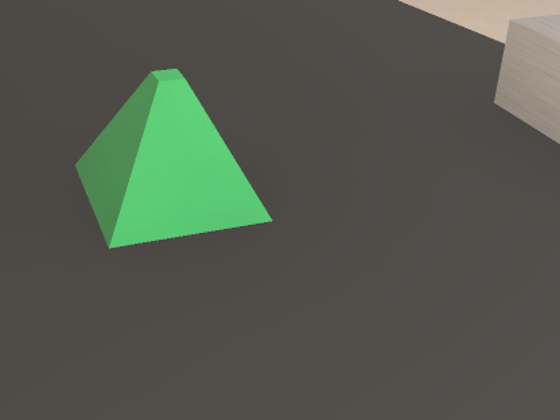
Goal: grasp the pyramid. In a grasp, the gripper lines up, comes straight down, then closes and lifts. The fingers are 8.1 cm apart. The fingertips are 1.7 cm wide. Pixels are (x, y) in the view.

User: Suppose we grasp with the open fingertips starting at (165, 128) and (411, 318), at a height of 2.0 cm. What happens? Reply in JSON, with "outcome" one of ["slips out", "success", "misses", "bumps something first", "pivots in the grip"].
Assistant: {"outcome": "bumps something first"}
